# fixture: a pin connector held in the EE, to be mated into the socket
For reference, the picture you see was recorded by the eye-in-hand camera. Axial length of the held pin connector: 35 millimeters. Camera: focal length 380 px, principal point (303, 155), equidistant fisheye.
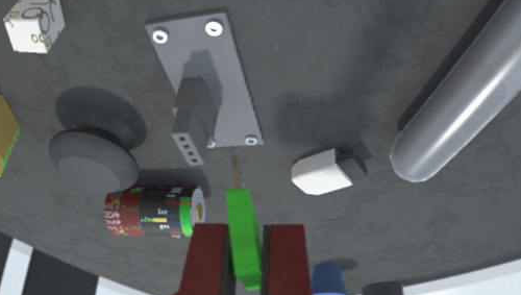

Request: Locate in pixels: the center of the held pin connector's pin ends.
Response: (238, 169)

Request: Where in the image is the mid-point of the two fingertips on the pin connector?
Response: (250, 232)

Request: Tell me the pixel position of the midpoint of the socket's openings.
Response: (188, 150)

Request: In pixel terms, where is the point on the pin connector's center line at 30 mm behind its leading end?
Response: (250, 264)

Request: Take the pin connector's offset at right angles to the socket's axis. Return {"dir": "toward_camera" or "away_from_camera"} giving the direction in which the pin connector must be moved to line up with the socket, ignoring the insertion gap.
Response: {"dir": "away_from_camera"}

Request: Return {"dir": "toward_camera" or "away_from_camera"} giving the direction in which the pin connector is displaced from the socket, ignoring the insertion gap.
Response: {"dir": "toward_camera"}

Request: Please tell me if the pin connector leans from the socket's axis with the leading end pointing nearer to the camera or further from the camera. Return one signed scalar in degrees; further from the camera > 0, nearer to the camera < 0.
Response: -2

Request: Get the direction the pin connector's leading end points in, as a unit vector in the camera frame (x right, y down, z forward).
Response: [-0.18, -0.85, 0.49]

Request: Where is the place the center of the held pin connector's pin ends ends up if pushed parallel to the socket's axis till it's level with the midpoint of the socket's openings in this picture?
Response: (246, 105)

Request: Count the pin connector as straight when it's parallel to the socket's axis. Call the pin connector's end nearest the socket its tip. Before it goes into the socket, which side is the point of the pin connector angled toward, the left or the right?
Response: It's angled toward the left.

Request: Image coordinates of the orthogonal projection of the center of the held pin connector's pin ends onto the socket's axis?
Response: (177, 207)

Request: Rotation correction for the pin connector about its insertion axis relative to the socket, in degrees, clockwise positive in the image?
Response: -5

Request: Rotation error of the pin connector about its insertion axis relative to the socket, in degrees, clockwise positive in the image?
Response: +5

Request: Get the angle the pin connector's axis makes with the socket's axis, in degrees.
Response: 12 degrees
